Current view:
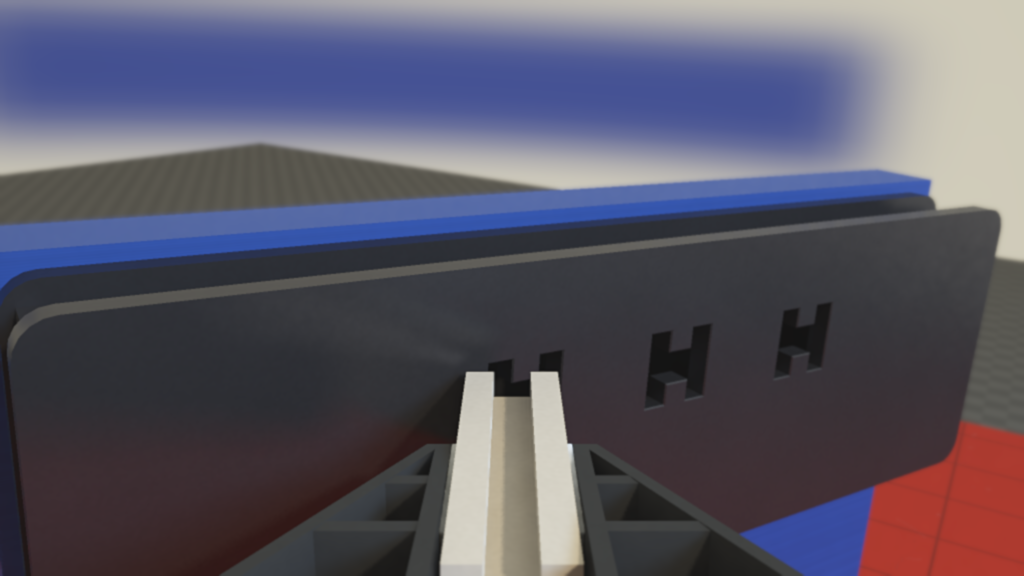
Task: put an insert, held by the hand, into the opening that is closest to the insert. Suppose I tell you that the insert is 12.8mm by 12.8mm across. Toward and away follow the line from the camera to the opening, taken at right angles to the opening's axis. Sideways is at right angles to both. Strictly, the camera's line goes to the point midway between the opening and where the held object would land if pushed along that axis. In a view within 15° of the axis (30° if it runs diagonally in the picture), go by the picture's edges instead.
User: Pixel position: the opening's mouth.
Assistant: (524, 398)

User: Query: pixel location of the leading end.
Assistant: (511, 414)

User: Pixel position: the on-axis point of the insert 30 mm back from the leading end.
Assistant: (511, 520)

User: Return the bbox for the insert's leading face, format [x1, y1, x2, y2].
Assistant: [466, 371, 557, 455]

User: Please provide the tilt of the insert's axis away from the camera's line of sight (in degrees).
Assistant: 23.1°

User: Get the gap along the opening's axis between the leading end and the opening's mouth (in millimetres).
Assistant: 5.2 mm

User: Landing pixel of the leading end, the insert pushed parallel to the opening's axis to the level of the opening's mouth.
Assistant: (493, 400)

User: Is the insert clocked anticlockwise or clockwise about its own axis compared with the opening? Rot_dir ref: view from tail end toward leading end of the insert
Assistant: Anticlockwise

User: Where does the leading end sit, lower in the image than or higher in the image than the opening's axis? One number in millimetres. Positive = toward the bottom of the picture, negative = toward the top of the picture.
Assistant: 2.9

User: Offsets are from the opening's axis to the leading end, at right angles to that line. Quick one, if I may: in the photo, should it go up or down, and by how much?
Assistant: Up, 2.9 mm

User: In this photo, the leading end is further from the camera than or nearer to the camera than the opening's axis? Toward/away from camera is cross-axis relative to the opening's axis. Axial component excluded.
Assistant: Nearer

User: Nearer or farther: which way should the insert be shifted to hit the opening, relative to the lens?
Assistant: Farther

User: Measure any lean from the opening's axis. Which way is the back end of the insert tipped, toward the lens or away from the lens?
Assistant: Toward the lens

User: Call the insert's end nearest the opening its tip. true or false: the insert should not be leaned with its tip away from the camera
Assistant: true

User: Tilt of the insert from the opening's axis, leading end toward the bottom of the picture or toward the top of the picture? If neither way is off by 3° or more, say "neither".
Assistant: Up

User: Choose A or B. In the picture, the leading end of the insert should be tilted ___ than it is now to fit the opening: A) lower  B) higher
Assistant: A
